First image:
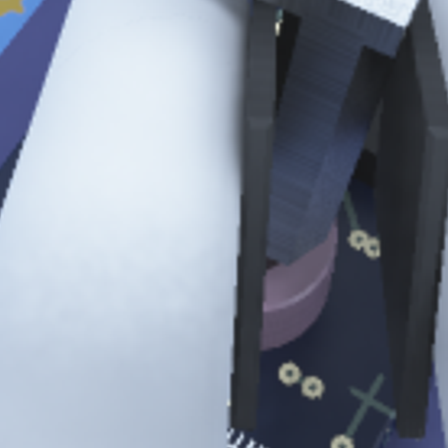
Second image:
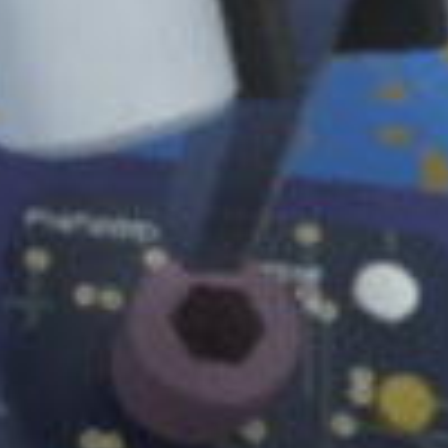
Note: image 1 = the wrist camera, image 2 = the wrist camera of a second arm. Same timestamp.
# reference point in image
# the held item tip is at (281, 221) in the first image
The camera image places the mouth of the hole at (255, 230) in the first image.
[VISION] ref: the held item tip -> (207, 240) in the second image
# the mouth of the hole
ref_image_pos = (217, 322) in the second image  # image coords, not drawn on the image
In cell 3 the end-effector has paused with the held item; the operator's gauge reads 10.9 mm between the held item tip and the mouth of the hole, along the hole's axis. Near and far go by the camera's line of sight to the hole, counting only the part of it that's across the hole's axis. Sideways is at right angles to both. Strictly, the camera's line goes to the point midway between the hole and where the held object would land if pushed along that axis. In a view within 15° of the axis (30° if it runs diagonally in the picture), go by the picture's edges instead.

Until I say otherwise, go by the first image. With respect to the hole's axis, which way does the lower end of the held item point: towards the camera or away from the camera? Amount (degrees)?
2° away

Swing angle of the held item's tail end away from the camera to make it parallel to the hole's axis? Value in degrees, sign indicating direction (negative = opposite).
2

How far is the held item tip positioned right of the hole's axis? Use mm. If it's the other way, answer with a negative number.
2.3

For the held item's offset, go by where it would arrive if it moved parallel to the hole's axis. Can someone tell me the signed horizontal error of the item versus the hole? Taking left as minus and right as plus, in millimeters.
+2.3 mm

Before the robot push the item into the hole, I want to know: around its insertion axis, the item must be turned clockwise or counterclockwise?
Clockwise

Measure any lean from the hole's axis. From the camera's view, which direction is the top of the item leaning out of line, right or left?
Right

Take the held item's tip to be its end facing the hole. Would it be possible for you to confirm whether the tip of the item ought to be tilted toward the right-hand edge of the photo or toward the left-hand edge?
It ought to be tilted toward the right-hand edge.

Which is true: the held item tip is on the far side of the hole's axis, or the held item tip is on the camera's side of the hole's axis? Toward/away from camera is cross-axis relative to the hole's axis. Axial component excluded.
camera's side

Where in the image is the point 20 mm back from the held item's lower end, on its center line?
(310, 128)

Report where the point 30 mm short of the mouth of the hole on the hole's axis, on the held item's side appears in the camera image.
(266, 80)

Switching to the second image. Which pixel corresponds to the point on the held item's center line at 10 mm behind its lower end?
(228, 176)

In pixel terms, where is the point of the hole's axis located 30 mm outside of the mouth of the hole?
(323, 143)

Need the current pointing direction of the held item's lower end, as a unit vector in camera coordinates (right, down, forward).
[0.06, 0.44, 0.90]

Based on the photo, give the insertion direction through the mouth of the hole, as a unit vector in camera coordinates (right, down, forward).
[-0.02, 0.43, 0.90]

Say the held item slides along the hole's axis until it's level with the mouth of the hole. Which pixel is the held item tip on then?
(179, 296)

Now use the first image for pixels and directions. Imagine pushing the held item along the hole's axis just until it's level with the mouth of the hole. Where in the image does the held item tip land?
(276, 268)
